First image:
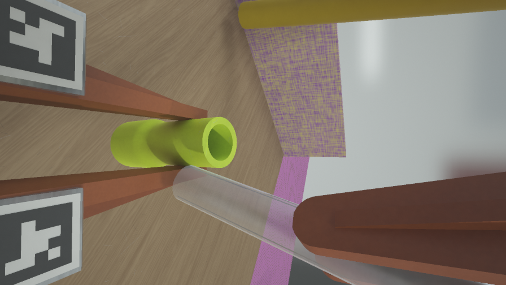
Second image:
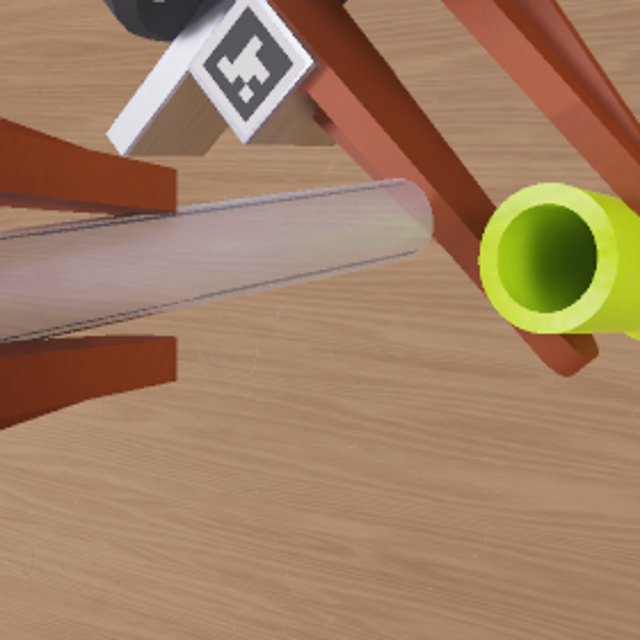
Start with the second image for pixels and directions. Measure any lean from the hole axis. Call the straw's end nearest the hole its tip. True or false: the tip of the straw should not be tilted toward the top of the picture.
True
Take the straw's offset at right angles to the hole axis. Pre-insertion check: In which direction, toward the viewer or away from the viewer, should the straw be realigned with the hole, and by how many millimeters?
Toward the viewer, 20.5 mm
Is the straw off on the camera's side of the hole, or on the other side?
the other side
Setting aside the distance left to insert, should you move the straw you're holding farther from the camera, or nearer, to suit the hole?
Nearer
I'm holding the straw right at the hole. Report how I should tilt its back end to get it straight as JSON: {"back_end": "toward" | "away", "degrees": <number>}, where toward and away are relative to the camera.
{"back_end": "toward", "degrees": 7}
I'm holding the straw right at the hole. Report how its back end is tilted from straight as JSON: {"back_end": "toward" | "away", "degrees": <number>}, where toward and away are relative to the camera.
{"back_end": "away", "degrees": 7}
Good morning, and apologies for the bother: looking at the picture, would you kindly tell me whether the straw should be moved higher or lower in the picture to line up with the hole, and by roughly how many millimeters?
Lower, by 2.5 mm
